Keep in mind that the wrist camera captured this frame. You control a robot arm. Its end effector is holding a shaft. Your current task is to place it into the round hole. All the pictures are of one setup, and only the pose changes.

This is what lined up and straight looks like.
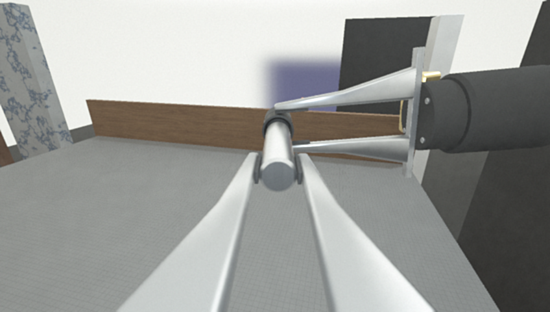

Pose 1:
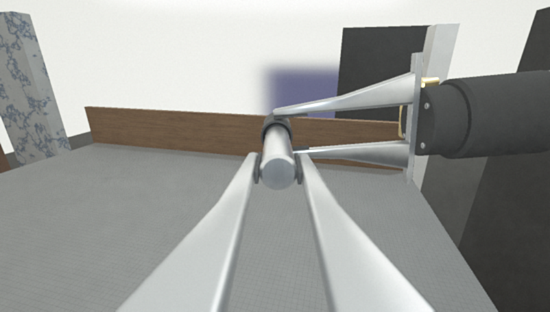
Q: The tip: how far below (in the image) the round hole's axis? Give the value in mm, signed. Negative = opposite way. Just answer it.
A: 0

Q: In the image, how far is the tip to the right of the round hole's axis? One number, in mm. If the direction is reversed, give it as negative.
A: 0
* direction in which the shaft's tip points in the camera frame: [0.00, -0.28, 0.96]

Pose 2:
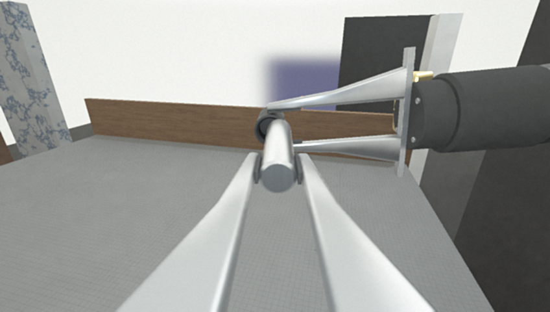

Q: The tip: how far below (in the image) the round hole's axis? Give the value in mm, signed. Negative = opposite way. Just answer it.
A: -3

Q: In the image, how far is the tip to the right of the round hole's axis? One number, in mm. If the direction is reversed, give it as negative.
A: 8
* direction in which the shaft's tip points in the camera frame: [0.02, -0.38, 0.93]

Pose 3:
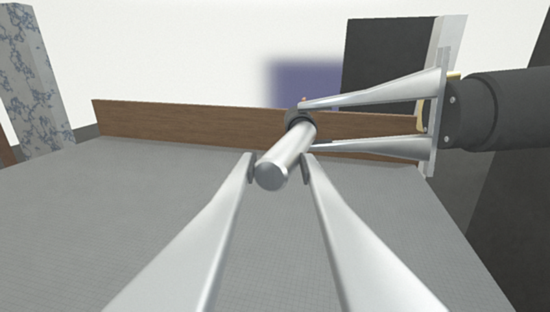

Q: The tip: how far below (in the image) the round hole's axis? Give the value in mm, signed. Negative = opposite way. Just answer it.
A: -1

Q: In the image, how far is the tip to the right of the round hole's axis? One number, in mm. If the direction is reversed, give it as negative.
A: 2
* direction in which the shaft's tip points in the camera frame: [0.32, -0.34, 0.88]

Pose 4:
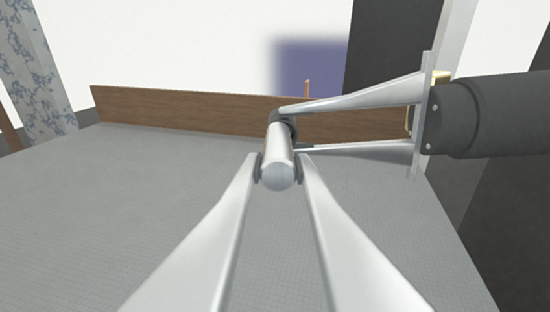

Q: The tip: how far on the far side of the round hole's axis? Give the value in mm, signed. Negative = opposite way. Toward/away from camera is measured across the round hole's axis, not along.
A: -4

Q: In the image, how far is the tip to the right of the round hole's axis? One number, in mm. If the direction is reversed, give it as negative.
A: -4
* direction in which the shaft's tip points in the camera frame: [0.01, -0.34, 0.94]

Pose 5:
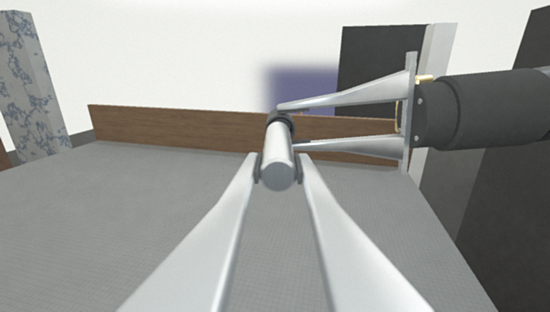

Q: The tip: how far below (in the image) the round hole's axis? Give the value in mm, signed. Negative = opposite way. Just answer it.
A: -2

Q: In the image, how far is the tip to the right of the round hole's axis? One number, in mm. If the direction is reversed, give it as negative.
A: -2
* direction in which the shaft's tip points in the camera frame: [0.01, -0.34, 0.94]

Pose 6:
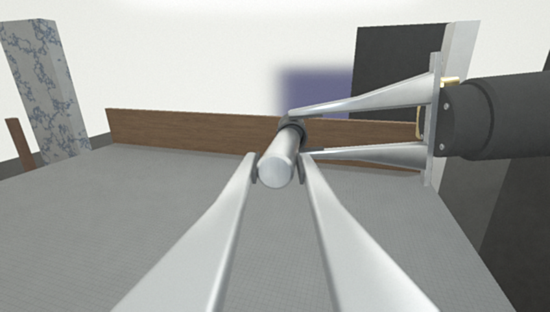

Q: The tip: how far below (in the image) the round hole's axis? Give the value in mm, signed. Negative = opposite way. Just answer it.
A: 0

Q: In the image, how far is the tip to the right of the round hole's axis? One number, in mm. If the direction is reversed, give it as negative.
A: -3
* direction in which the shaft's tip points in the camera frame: [0.13, -0.26, 0.96]

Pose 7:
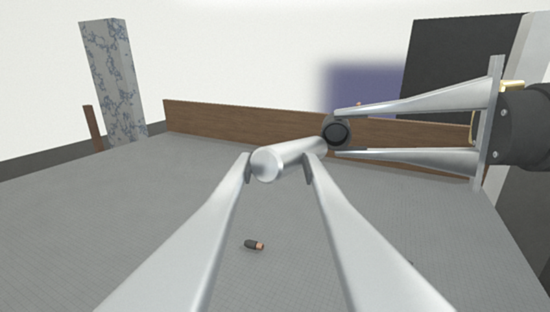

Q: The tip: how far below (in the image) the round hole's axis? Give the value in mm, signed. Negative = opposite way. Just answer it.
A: 5

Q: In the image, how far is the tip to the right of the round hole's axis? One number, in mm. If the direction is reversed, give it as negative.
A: -16
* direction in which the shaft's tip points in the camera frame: [0.46, -0.14, 0.88]
